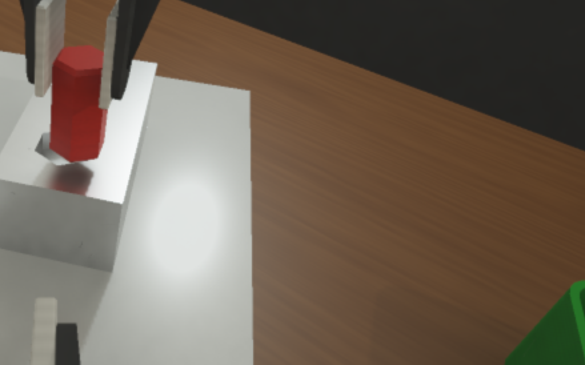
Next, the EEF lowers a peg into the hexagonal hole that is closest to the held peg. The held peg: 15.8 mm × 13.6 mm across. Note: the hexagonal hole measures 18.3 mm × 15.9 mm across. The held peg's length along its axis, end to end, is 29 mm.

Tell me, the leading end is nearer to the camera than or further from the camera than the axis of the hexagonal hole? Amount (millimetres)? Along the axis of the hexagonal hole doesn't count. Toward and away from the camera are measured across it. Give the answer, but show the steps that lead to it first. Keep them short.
Leading end at (77, 148), hexagonal hole at (64, 146)
Gap along the axis ≈ 4.8 mm
Pushed straight in, it lands at (76, 161)
Its miss has a component of 14.6 px nearer to the camera
Scale that way ≈ 2.14 px/mm
Offset = 14.6 / 2.14 = 6.8 mm
=> 6.8 mm nearer

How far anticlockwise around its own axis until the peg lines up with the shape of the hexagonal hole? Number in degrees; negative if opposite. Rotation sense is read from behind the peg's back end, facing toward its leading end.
2

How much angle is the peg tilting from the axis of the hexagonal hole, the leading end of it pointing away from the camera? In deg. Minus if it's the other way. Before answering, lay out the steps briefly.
If it were straight, the peg would be seen about 53° from end-on
It's seen about 52° from end-on
Its back end leans 53 - 52 = 1° nearer to the camera, so its leading end points further from the camera
=> 1

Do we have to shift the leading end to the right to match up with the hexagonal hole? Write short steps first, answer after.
Leading end at (77, 148), hexagonal hole at (64, 146)
Gap along the axis ≈ 4.8 mm
Pushed straight in, it lands at (76, 161)
Its miss has a component of 12.2 px to the right
Scale that way ≈ 3.48 px/mm
Offset = 12.2 / 3.48 = 3.5 mm
=> No

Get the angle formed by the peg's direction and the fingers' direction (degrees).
1
